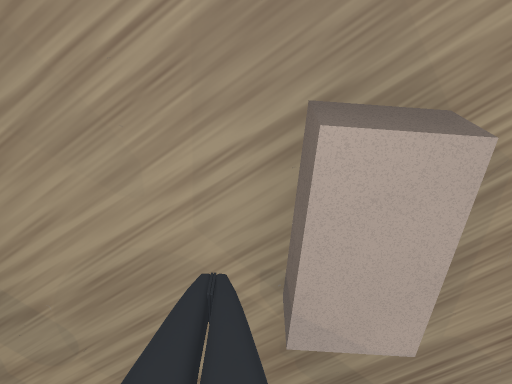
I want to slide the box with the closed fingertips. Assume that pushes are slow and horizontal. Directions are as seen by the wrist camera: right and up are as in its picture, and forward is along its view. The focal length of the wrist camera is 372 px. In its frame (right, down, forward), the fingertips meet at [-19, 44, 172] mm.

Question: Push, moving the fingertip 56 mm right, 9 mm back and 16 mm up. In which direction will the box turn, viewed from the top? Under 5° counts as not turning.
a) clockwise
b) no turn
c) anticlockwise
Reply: b

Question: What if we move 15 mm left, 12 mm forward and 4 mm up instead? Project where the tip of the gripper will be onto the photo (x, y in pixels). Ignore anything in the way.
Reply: [187, 273]

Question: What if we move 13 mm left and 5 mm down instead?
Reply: [186, 297]

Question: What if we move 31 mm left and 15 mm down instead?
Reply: [147, 318]
